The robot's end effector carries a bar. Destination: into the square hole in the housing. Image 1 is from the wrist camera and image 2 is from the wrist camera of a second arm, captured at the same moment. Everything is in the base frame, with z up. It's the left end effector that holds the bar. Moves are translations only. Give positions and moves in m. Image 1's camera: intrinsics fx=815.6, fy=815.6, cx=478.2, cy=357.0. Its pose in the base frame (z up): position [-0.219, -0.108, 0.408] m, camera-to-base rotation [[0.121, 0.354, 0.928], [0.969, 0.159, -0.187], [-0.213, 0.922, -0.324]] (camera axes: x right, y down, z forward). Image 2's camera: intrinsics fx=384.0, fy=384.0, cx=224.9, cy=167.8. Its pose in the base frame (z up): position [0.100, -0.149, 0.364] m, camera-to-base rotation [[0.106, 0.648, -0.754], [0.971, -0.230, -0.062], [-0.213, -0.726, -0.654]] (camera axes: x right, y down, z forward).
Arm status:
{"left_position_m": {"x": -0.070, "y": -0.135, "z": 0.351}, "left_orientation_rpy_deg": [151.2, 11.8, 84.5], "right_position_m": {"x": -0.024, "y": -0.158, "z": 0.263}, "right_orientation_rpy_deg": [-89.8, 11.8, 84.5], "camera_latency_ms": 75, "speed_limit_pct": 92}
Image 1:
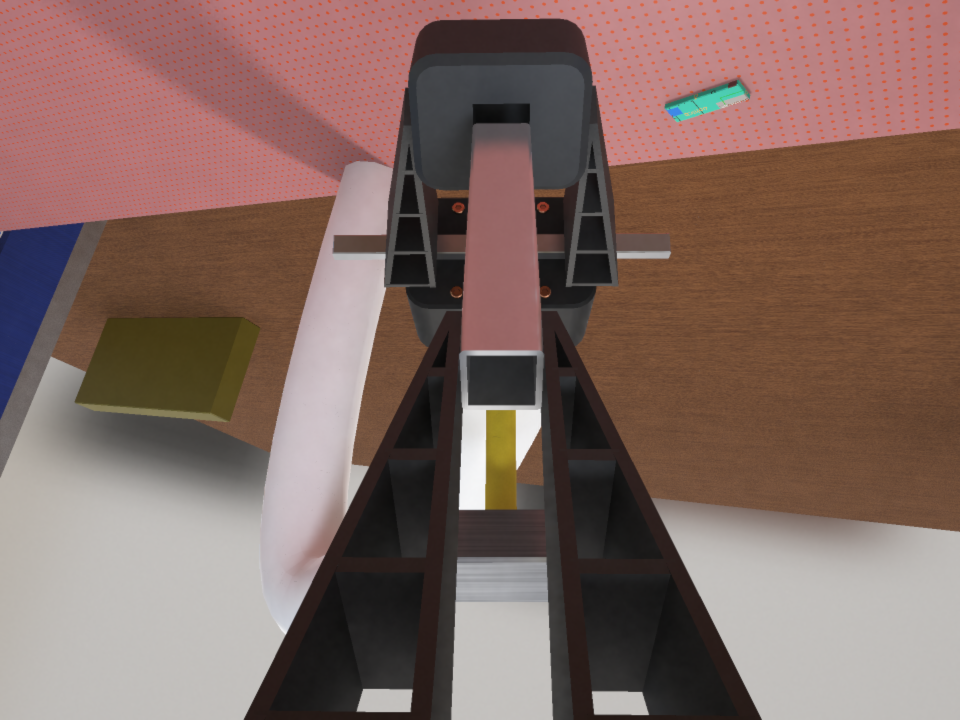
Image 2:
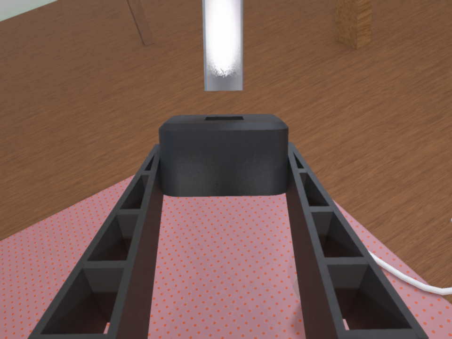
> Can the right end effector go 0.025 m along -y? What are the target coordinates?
{"x": -0.024, "y": -0.183, "z": 0.263}
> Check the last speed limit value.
92%
